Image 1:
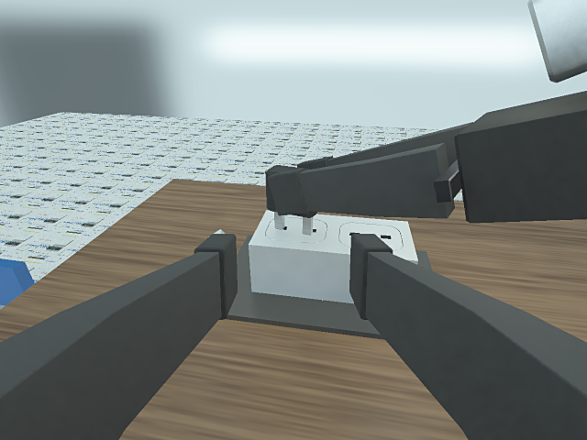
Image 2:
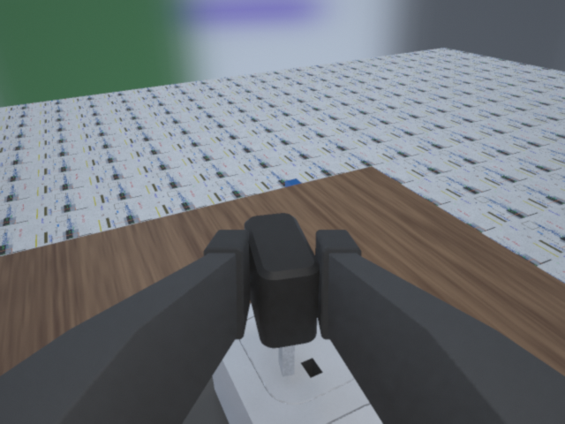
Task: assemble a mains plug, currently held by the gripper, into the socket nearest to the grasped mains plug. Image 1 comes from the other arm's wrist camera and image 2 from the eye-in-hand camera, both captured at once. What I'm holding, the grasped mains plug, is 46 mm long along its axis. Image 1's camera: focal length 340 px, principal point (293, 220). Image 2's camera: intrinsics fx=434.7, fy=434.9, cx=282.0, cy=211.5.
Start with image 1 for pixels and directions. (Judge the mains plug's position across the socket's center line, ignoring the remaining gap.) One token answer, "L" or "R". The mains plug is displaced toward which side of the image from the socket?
L
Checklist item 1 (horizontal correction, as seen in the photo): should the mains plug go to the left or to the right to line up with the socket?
Right
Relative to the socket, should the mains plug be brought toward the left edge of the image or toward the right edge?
It should be brought toward the right edge.
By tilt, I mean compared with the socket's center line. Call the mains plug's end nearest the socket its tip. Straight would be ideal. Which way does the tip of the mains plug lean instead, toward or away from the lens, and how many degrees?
Toward the lens, 2°
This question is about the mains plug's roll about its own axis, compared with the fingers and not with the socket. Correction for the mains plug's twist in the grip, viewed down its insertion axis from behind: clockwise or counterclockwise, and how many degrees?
Clockwise 13°
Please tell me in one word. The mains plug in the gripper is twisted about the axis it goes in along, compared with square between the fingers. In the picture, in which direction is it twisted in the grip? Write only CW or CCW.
CCW
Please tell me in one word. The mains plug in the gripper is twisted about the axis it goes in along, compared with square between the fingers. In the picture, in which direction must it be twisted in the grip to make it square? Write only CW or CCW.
CW
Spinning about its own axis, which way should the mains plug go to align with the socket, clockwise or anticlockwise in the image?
It should go anticlockwise.
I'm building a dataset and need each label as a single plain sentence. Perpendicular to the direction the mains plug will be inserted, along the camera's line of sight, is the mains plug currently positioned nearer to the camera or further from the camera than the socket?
It is positioned nearer to the camera.
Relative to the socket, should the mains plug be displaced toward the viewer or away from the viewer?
Away from the viewer
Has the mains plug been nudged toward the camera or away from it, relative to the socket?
Toward it
